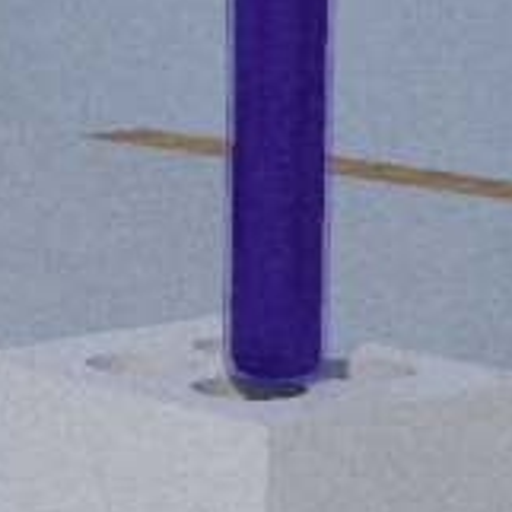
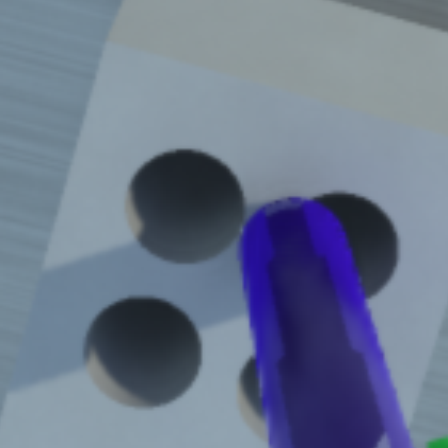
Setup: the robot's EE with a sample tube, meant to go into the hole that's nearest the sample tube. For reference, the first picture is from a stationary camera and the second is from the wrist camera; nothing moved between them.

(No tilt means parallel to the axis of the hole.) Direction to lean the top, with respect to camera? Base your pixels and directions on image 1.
Away from the camera.
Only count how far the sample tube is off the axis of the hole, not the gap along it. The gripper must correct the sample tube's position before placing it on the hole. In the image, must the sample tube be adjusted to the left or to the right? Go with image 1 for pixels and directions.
To the left
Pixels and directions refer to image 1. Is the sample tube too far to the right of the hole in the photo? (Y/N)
Y
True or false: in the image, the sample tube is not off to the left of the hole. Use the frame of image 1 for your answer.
True
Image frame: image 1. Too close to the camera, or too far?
Too far.
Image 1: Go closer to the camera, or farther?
Closer.
